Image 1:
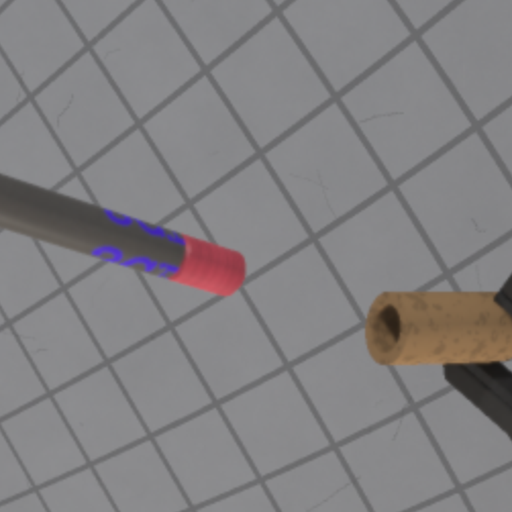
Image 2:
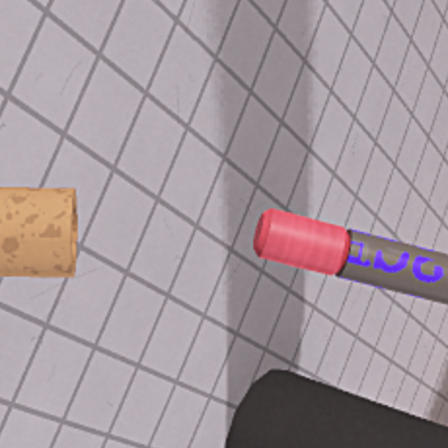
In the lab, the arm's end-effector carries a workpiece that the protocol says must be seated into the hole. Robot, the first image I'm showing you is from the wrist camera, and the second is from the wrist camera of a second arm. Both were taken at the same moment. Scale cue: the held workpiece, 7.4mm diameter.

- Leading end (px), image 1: (235, 275)
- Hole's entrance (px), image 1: (386, 328)
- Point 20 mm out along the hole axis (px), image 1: (285, 328)
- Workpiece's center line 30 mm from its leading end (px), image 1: (81, 227)
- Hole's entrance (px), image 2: (74, 232)
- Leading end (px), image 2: (258, 231)
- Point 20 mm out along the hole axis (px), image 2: (221, 233)
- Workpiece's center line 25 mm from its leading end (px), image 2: (415, 271)
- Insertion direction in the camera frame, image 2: [-1.00, 0.00, 0.08]
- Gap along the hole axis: 26.1 mm
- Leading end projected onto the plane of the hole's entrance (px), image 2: (79, 230)
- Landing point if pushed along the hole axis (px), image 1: (365, 279)
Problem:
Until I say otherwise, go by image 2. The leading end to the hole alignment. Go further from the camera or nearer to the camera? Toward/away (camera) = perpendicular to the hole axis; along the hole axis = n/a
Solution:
Nearer
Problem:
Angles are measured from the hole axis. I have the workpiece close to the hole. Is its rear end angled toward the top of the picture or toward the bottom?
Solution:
Bottom
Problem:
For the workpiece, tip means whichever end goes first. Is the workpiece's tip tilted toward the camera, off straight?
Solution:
Yes.
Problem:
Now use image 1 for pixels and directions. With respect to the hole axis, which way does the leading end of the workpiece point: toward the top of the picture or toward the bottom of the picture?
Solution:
Down
